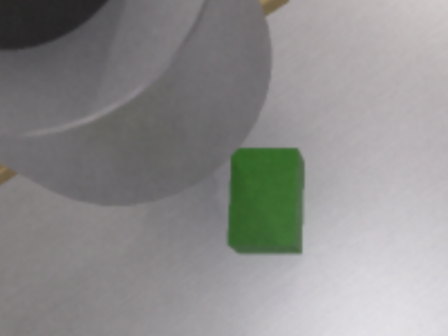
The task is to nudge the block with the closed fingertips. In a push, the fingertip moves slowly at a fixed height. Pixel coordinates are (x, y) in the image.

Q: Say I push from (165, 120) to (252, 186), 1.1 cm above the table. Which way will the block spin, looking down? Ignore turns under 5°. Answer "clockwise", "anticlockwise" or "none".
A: clockwise
